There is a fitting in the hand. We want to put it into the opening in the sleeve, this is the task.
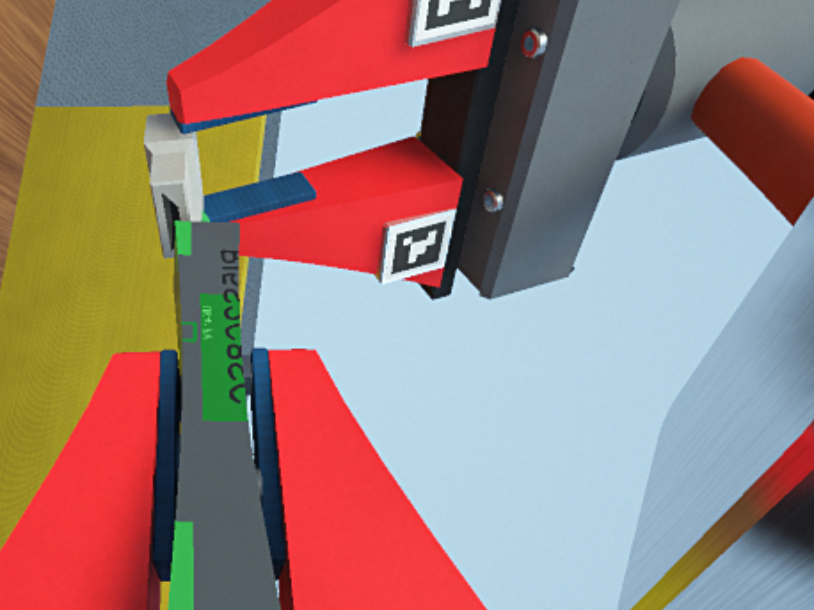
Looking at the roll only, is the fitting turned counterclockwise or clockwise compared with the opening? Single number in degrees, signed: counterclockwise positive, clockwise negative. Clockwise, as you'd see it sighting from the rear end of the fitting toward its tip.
-8

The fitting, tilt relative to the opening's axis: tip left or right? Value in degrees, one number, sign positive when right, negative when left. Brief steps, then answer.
Tip at [204, 228]
50 mm back along its center line: [213, 472]
If it were straight, that would be at [207, 483]
The difference has a component of 5.0 px right
At about 8.41 px/mm, that's 5.0 / 8.41 = 0.6 mm
Its rear end leans asin(0.6 / 50) = 1° that way, so its tip points left
=> -1

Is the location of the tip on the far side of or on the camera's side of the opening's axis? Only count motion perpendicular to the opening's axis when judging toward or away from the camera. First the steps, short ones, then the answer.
Tip at [204, 228], opening at [173, 222]
Gap along the axis ≈ 0.7 mm
Pushed straight in, it lands at [204, 225]
Its miss has a component of 2.7 px away from the camera
Scale that way ≈ 4.44 px/mm
Offset = 2.7 / 4.44 = 0.6 mm
=> Far side

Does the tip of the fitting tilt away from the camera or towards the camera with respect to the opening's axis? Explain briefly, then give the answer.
If it were straight, the fitting would be seen about 38° from end-on
It's seen about 35° from end-on
Its rear end leans 38 - 35 = 3° towards the camera, so its tip points away from the camera
=> Away
